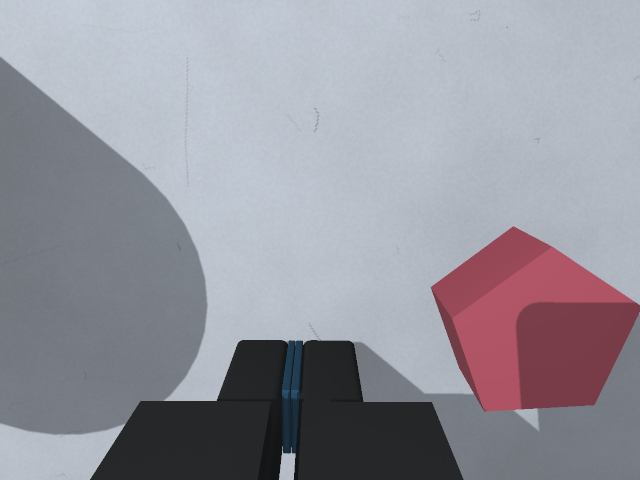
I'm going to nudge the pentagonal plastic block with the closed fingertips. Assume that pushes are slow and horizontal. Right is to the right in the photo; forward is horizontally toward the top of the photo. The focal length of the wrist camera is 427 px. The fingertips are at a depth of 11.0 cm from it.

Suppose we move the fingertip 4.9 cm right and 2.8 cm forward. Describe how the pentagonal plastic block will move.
It slides, and turns clockwise by about 50° (seen from above).

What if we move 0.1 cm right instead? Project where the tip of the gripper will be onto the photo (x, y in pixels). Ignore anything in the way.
[300, 366]

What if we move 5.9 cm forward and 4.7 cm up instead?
[267, 132]
